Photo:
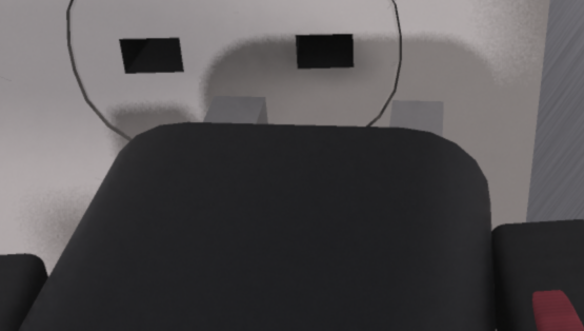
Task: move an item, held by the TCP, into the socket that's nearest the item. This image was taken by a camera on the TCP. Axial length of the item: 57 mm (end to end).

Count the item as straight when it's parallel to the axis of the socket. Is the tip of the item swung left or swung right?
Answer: It's swung right.

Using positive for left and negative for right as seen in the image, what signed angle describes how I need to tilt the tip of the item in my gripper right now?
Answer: 7°

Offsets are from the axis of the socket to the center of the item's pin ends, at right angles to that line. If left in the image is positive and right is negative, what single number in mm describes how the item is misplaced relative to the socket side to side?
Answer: -11.9 mm

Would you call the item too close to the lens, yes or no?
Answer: No
